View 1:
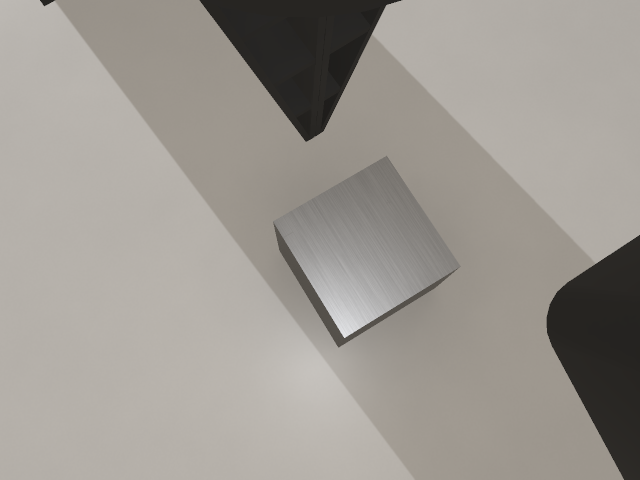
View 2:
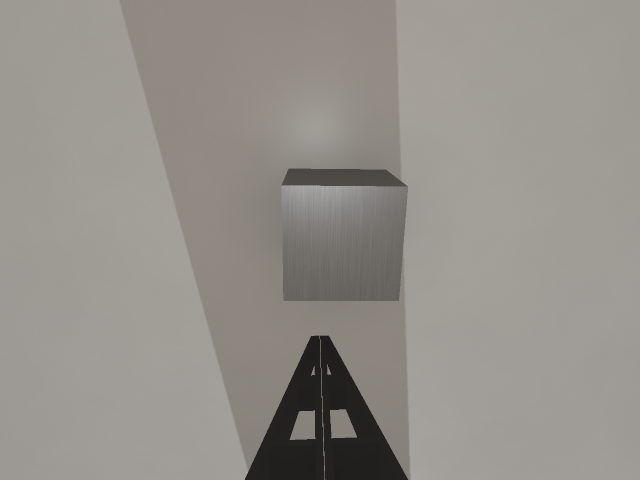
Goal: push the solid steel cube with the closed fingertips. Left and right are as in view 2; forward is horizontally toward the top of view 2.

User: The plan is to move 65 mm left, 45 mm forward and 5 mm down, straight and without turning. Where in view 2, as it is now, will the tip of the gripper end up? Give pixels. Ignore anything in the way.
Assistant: (149, 237)

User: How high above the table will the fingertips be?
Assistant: 24 mm

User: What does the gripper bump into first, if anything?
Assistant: Nothing

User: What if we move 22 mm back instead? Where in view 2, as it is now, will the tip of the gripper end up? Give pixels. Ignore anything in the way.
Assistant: (320, 392)

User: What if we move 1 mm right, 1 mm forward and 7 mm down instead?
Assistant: (321, 336)

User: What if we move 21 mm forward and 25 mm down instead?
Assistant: (319, 275)
